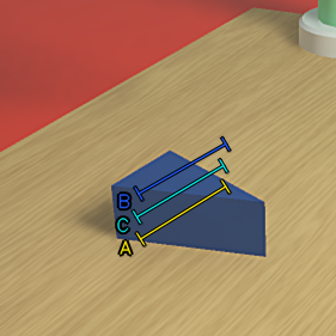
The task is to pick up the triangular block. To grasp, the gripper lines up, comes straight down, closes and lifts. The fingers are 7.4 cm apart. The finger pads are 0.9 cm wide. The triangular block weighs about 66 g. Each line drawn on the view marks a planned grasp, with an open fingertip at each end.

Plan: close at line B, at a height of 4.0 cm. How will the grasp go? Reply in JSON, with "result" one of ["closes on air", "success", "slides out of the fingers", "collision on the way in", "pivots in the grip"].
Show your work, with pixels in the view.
Open fingertips: (138, 193) and (225, 144)
Way in: clear.
Between the pads: nothing. They close 0.6 cm short of it.
Answer: {"result": "closes on air"}
